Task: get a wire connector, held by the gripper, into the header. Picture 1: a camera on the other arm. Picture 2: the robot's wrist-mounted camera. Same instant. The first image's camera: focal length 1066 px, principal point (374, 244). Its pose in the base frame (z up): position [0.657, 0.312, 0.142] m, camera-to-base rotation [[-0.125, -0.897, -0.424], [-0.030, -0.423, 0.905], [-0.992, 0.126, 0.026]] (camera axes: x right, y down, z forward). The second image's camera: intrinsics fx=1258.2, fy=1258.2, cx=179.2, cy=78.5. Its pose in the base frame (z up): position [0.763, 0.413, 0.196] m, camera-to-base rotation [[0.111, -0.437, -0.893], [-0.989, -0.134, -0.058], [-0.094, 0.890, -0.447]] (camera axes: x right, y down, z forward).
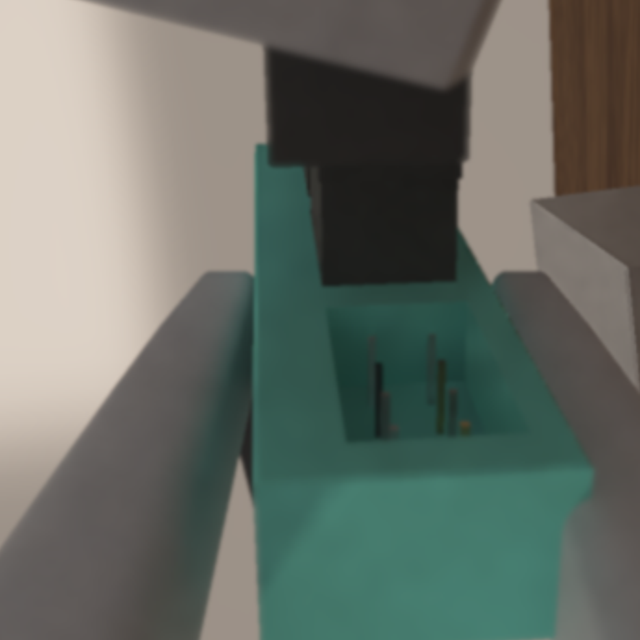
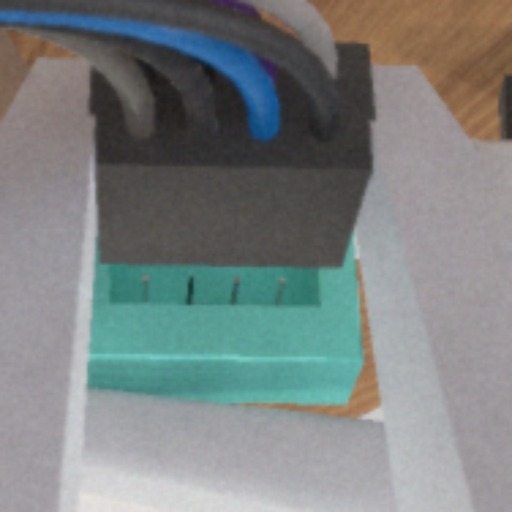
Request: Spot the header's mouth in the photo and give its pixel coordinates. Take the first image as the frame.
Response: (414, 362)
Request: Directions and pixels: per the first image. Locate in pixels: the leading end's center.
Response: (353, 123)
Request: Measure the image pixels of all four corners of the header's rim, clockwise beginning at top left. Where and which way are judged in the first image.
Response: (324, 307), (467, 301), (530, 433), (345, 443)
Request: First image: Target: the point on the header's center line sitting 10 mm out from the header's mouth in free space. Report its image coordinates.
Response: (416, 259)
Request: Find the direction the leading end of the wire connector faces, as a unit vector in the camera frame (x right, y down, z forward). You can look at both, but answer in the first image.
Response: [0.00, 0.94, 0.33]
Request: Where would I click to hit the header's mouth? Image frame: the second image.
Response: (214, 252)
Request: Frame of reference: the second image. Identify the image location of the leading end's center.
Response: (219, 209)
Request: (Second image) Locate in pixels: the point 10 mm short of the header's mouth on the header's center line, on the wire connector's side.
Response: (218, 217)
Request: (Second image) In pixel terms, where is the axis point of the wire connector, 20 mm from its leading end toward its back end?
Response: (230, 116)
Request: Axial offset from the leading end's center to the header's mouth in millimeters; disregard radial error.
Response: 22.2 mm
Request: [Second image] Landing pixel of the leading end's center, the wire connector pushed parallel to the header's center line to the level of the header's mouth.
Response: (210, 290)
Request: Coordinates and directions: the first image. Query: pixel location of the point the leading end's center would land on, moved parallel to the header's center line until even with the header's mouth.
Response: (355, 362)
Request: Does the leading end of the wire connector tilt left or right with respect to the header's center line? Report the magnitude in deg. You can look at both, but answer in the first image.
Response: 0°
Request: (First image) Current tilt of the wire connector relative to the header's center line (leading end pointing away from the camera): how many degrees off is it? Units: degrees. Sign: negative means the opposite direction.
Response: 0
